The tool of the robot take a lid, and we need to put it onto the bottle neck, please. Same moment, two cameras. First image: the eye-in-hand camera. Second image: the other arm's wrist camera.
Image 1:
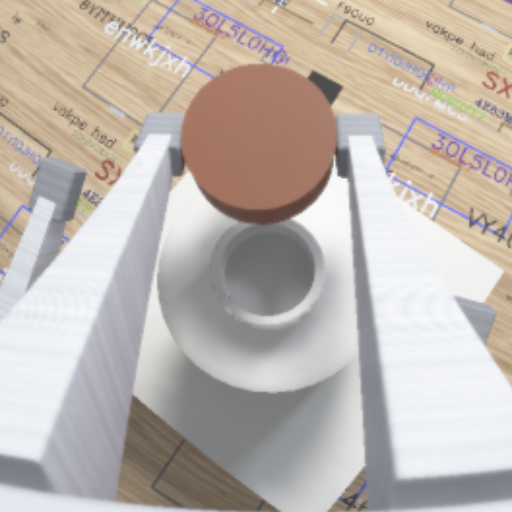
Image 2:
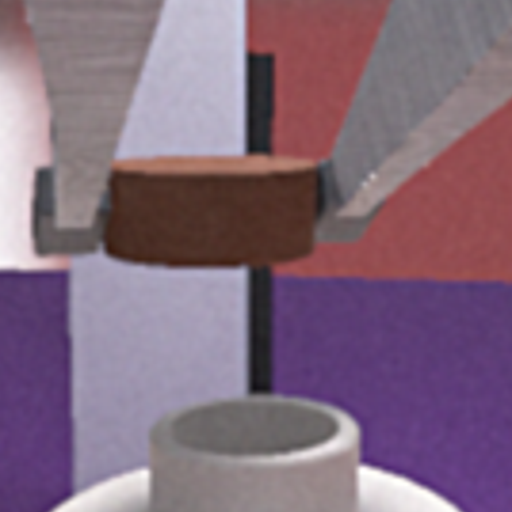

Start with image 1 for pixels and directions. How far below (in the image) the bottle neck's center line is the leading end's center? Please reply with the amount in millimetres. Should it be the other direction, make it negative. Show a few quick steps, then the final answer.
Leading end at [262, 154], bottle neck at [267, 269]
Gap along the axis ≈ 21.9 mm
Pushed straight on, it lands at [266, 181]
Its miss has a component of 87.8 px up in the image
Scale that way ≈ 3.69 px/mm
Offset = 87.8 / 3.69 = 23.8 mm
=> -23.8
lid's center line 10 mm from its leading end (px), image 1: [259, 140]
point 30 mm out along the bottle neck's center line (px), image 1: [259, 247]
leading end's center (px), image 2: [210, 250]
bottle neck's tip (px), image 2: [254, 426]
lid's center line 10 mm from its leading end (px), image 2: [209, 189]
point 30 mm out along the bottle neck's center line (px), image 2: [254, 220]
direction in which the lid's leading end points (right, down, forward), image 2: [-0.01, 0.99, 0.13]
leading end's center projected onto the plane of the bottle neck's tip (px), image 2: [210, 381]

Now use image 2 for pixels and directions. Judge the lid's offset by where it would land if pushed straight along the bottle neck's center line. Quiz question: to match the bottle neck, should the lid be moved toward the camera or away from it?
Toward it

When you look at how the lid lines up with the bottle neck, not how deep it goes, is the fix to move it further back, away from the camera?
No
